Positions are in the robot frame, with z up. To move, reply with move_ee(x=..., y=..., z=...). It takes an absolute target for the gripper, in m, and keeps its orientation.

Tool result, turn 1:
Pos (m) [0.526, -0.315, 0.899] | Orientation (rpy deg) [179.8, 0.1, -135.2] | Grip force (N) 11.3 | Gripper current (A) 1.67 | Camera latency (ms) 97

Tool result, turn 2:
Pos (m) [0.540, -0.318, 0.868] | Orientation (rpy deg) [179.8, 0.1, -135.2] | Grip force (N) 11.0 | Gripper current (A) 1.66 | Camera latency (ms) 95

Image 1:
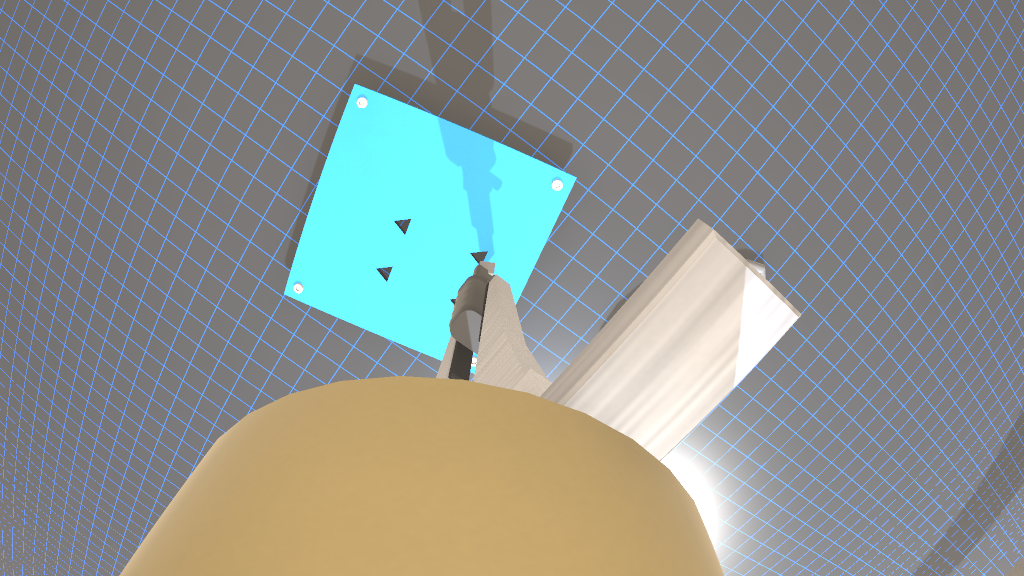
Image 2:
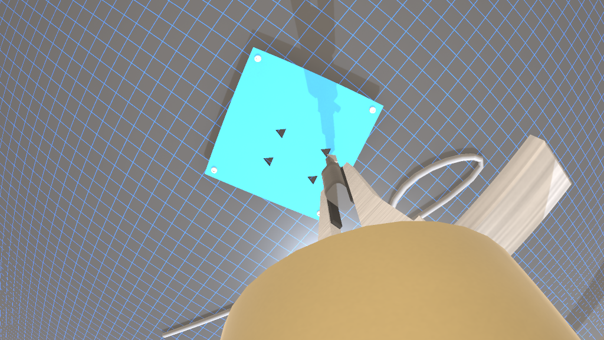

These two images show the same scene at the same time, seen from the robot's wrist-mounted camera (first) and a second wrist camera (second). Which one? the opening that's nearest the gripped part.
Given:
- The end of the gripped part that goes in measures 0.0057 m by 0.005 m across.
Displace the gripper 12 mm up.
move_ee(x=0.540, y=-0.318, z=0.880)
